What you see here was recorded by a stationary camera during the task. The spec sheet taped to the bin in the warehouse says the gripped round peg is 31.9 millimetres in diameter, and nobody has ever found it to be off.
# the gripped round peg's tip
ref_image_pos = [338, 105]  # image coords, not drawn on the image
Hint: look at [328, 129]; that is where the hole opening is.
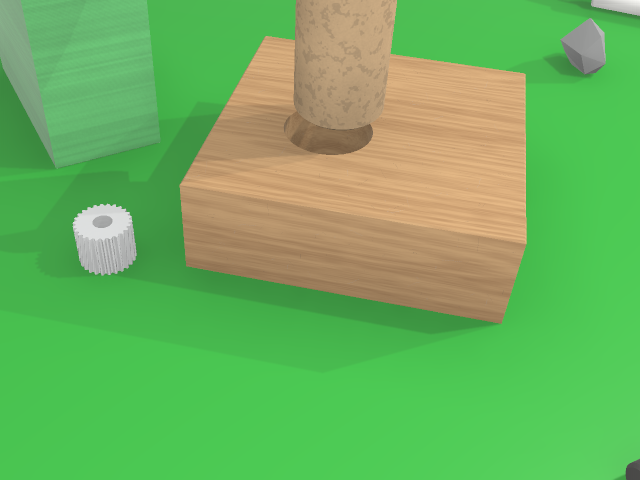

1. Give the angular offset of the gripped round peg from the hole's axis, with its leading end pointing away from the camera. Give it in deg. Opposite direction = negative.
4.5
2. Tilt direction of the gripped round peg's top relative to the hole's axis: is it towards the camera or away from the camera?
Towards
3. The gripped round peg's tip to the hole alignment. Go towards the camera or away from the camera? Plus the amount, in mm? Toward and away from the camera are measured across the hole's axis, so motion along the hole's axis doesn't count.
Towards, 0.9 mm
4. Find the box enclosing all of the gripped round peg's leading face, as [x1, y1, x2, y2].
[298, 82, 379, 130]
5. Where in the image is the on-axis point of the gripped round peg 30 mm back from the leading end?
[344, 29]
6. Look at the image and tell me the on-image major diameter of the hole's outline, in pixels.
89 px
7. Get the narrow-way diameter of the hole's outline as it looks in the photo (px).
49 px
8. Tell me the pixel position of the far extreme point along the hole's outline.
[330, 105]
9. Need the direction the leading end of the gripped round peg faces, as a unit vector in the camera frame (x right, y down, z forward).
[-0.04, 0.70, 0.71]
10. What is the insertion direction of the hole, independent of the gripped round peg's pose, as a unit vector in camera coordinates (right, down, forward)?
[-0.06, 0.75, 0.66]
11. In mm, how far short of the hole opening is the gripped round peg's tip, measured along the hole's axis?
9.7 mm
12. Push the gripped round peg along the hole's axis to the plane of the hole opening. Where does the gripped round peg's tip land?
[336, 128]
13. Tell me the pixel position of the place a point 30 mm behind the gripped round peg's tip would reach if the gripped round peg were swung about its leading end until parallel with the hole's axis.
[345, 25]
